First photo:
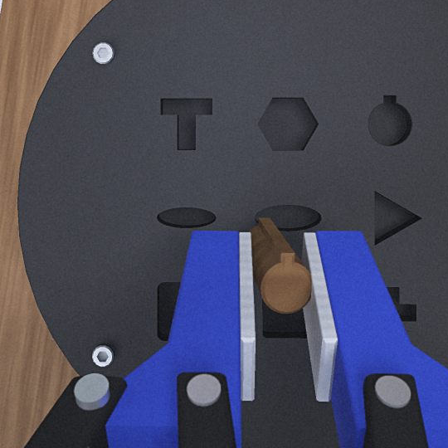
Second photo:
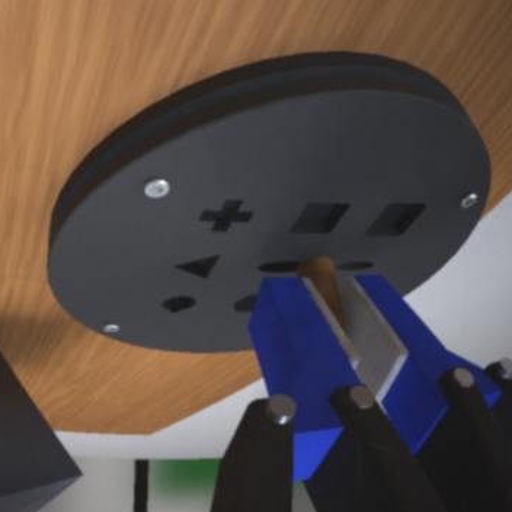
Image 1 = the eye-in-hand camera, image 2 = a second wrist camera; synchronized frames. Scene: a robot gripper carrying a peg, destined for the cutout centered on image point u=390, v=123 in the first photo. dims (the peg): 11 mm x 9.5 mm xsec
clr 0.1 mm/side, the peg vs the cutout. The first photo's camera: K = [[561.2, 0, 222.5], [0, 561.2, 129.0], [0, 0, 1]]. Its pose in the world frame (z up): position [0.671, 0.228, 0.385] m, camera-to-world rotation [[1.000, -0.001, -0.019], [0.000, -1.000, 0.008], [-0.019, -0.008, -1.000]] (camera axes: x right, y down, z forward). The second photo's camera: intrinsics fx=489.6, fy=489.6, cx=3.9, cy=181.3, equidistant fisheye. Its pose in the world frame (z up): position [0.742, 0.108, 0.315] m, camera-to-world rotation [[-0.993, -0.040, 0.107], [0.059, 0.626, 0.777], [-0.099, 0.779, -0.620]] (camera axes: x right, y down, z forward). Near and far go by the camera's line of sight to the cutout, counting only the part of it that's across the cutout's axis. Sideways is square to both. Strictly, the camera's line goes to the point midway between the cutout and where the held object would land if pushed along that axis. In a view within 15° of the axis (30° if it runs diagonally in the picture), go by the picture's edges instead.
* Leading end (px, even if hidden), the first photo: (263, 244)
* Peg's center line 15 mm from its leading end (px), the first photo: (276, 268)
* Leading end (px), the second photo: (314, 266)
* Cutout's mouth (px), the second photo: (178, 303)
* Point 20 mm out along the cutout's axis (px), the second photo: (183, 372)
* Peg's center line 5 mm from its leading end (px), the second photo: (317, 283)
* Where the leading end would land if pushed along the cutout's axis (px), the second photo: (311, 255)
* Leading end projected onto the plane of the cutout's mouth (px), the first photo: (262, 242)

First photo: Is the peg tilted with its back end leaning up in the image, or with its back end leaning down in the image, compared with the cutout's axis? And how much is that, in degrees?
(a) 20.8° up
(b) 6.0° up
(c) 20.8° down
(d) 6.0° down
d

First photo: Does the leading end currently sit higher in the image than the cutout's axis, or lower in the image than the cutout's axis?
Lower

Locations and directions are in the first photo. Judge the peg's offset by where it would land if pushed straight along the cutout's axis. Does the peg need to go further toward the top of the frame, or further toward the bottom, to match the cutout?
Further toward the top

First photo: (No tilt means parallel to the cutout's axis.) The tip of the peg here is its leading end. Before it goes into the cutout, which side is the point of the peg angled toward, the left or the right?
It's angled toward the left.

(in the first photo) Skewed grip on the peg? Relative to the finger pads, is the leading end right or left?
Left
